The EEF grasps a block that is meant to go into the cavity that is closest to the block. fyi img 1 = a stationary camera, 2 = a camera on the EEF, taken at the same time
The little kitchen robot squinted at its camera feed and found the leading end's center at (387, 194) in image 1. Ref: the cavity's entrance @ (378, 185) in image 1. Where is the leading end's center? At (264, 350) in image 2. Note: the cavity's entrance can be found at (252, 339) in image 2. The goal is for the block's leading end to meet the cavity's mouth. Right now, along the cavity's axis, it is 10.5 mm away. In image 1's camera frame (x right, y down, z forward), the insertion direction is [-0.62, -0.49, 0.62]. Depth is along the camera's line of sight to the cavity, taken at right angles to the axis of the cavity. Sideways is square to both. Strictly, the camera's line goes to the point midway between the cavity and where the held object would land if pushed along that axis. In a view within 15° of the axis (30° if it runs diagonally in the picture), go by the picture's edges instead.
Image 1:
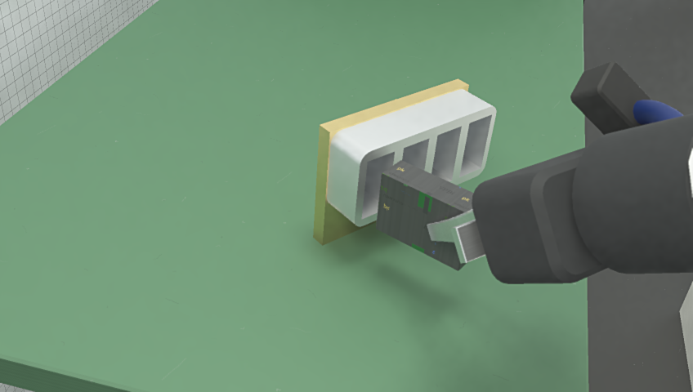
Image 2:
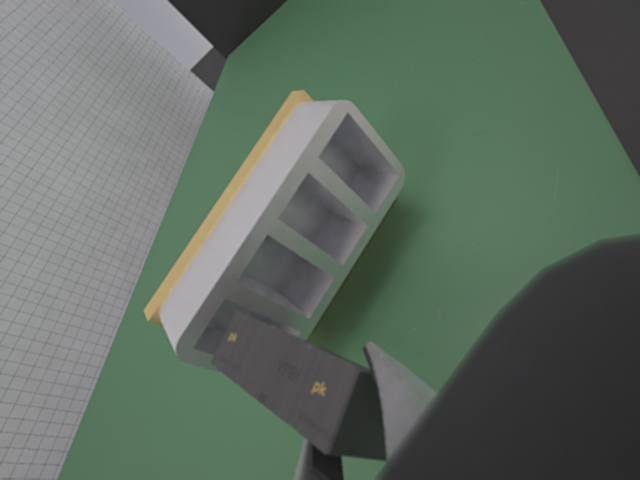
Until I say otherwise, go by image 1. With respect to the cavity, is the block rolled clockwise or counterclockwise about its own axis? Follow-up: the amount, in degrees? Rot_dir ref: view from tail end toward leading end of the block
0°
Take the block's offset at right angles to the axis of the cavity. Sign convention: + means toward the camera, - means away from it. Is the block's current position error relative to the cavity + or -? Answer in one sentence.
The error is -.
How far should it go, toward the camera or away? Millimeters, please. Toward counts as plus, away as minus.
+2 mm
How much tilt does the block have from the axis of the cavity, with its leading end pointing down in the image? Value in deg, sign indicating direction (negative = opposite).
10
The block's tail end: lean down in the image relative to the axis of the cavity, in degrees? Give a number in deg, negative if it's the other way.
-10
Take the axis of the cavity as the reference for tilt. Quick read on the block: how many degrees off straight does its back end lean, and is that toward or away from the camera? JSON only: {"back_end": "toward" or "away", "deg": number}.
{"back_end": "away", "deg": 10}
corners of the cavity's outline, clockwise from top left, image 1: (367, 161), (394, 151), (387, 208), (361, 219)
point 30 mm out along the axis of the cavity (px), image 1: (404, 206)
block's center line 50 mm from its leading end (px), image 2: (339, 393)
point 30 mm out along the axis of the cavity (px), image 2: (280, 375)
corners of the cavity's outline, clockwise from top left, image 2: (225, 298), (300, 332), (274, 373), (192, 348)
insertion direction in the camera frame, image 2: [-0.57, -0.29, 0.77]
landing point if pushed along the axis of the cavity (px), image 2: (255, 339)
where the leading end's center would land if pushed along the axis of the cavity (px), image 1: (378, 187)
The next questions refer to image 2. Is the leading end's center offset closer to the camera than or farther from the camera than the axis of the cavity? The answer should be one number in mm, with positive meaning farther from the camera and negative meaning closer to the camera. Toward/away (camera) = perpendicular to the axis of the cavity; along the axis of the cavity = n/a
1
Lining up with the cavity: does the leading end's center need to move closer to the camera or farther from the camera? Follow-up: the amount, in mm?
closer, 1 mm
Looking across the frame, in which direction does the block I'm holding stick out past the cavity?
To the right.
